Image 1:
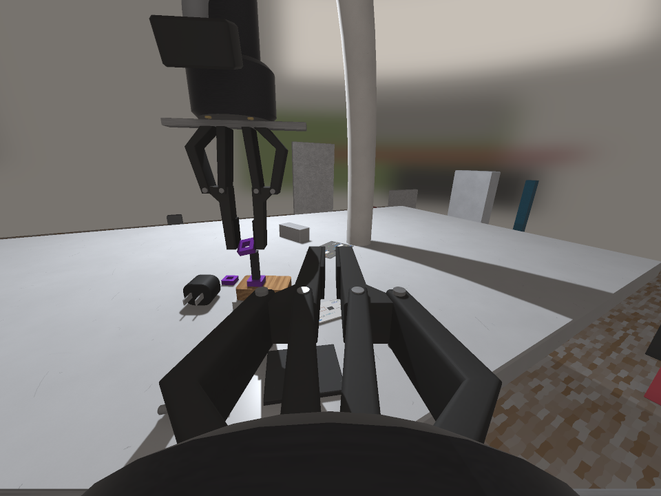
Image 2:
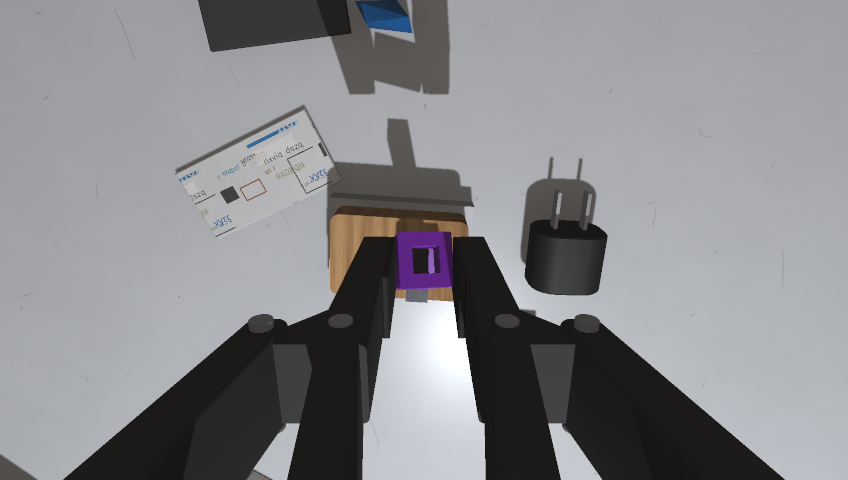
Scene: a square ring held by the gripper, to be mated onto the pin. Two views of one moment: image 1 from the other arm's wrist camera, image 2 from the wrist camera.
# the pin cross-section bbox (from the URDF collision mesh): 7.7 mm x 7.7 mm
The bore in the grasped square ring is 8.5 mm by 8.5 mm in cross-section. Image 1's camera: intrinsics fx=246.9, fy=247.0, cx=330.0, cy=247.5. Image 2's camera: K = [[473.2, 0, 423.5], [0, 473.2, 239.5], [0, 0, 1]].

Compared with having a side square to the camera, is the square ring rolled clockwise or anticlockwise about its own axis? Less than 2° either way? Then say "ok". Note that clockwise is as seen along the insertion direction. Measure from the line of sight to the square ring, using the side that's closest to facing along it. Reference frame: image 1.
Clockwise
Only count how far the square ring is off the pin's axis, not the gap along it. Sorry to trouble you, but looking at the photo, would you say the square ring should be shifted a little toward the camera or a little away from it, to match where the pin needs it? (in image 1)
away
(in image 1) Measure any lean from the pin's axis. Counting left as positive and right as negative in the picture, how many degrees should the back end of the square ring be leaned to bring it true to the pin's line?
-21°
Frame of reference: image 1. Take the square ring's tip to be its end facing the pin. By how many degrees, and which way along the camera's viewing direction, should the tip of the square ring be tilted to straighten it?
23° toward the camera
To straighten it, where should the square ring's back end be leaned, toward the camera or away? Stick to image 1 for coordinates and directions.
It should be leaned away from the camera.
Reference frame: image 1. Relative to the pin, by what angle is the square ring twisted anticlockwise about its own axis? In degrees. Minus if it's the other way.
+4
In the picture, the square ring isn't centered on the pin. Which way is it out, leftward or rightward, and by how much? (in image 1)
Leftward, 5.1 mm
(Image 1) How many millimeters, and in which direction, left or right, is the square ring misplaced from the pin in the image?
5.1 mm, left
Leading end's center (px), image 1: [248, 248]
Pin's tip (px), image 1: [253, 251]
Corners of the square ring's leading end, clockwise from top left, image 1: [242, 244], [257, 241], [255, 253], [239, 256]
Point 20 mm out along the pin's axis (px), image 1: [252, 233]
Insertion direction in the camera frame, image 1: [-0.02, 0.94, 0.33]
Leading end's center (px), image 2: [421, 261]
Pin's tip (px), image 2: [417, 292]
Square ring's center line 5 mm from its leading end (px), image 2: [425, 260]
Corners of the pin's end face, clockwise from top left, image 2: [406, 280], [429, 282], [427, 302], [405, 301]
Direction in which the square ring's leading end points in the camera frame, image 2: [-0.25, 0.16, 0.96]
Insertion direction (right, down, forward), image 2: [0.00, -0.31, 0.95]
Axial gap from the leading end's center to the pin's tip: 7.7 mm
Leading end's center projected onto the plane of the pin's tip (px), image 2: [421, 253]
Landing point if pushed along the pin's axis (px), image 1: [249, 255]
